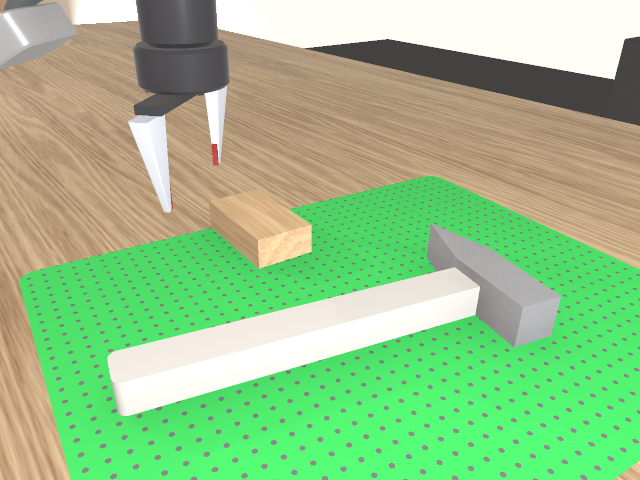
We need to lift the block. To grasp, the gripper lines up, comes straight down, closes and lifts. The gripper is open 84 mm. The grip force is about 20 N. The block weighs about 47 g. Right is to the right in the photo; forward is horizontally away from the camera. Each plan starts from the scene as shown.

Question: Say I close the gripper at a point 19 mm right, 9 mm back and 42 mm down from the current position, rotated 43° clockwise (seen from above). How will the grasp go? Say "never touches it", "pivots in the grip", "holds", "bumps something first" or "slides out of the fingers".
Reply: bumps something first

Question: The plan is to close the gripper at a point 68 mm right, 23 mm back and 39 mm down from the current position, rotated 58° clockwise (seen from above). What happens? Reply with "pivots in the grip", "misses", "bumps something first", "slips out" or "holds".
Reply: slips out

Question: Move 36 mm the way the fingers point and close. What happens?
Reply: A finger catches its edge, and pushes it aside.

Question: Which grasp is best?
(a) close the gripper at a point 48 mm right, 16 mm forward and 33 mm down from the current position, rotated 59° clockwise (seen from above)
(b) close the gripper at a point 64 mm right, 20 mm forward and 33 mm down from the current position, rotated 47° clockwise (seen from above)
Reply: (a)

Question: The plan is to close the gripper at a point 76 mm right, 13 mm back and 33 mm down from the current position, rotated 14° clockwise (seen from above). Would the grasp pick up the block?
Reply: No.

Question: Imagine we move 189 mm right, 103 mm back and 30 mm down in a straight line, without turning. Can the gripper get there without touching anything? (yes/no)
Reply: no

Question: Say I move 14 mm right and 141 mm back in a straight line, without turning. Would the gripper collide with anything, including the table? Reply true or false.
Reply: false

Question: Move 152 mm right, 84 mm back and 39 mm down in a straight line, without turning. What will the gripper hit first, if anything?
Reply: The hammer

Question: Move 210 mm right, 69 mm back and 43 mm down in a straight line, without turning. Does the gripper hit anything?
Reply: Yes
